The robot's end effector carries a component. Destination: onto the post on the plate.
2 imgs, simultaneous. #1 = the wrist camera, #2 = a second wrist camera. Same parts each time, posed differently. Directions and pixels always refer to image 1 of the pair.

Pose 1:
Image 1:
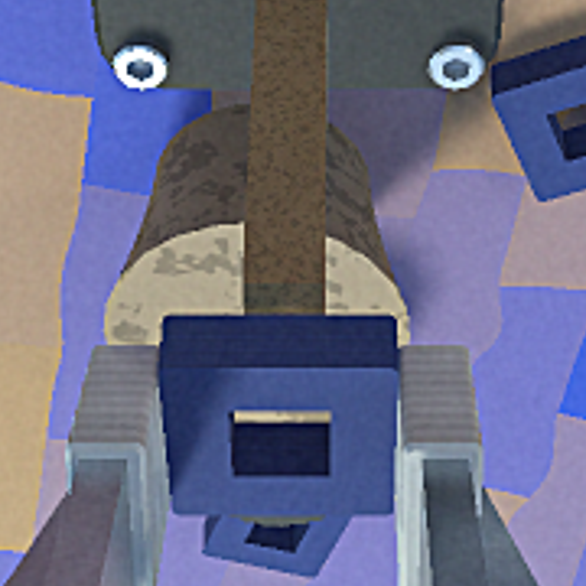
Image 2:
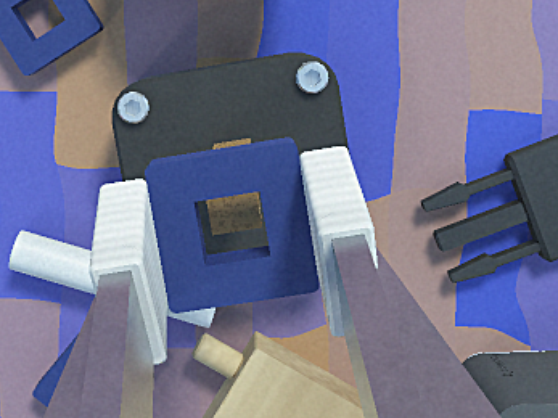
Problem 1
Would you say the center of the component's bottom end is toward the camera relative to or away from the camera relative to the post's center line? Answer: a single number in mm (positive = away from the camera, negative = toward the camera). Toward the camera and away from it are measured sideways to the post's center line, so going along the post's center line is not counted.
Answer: 0.0

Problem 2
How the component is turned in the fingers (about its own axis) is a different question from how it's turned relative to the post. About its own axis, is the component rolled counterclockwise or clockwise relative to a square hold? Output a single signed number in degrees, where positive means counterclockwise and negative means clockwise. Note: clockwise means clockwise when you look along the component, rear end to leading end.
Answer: 0.0
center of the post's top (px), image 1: (284, 311)

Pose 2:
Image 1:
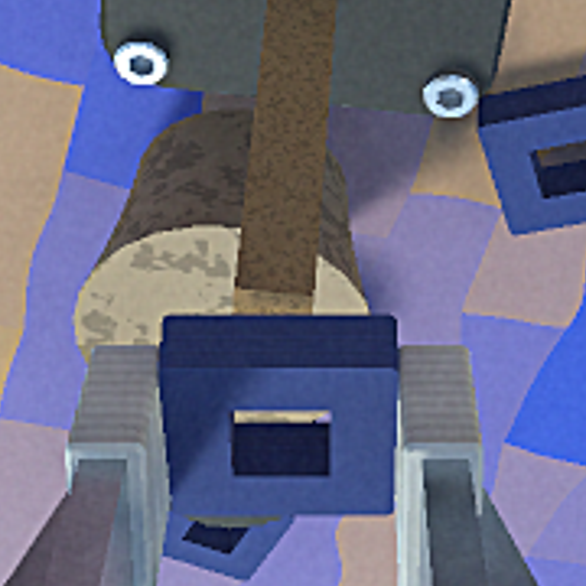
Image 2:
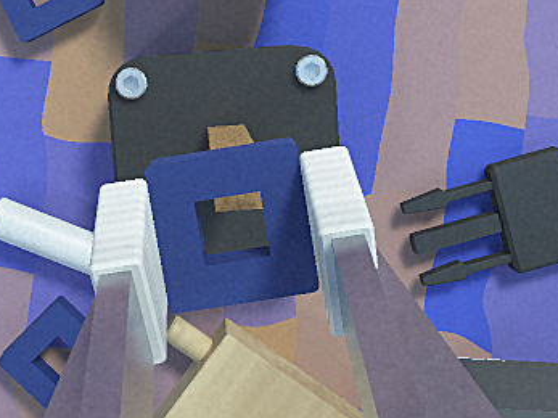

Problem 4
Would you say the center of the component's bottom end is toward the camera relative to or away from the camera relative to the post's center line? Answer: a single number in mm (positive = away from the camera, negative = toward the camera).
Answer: -3.0

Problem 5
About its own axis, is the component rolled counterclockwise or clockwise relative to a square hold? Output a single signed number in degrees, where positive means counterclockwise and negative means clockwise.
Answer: 0.0
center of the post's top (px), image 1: (271, 320)
